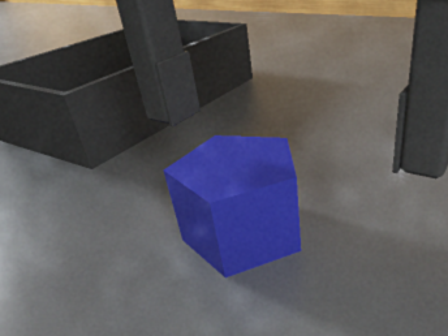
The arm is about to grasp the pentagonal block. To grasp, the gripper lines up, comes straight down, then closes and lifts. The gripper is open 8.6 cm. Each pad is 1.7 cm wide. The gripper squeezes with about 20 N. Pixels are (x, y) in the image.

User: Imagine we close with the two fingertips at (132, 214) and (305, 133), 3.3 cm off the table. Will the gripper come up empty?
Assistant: No
